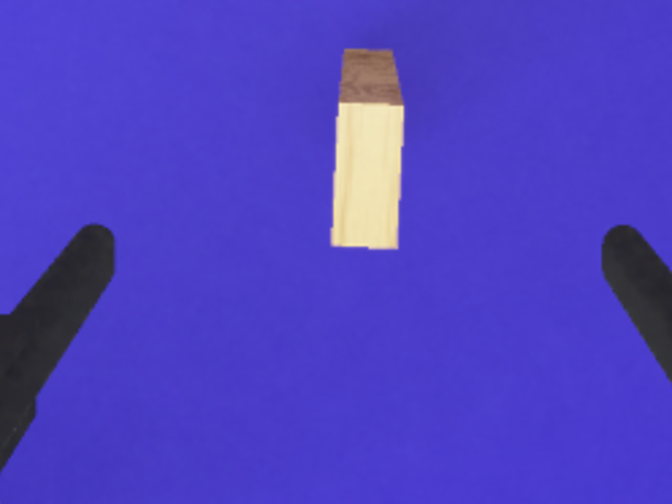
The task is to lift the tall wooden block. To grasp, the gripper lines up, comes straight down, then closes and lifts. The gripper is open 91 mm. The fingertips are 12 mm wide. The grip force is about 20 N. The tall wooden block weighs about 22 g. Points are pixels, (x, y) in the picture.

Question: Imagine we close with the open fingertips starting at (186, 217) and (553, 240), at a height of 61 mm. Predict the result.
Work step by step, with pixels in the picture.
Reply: Way in: clear.
The fingers overlap it by 12 mm from their tips.
Width at the pads: 15 mm
Once gripped, the pads press on it head-on.
Weight: about 22 g
Center of mass: (366, 133), 15 mm horizontally from the middle of where it's gripped
The pads can hold that.
Answer: It's held firmly, and lifts cleanly.
